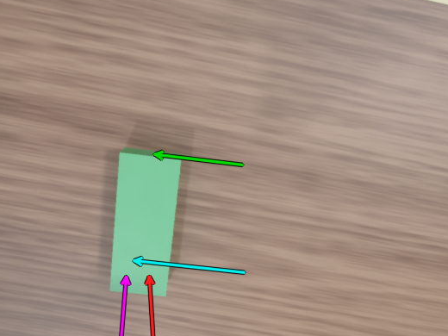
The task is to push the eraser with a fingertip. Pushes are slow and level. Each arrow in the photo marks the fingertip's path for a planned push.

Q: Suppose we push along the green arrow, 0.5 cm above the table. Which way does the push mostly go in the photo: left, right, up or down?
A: left

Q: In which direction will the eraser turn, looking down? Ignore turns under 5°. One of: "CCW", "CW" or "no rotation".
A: CCW
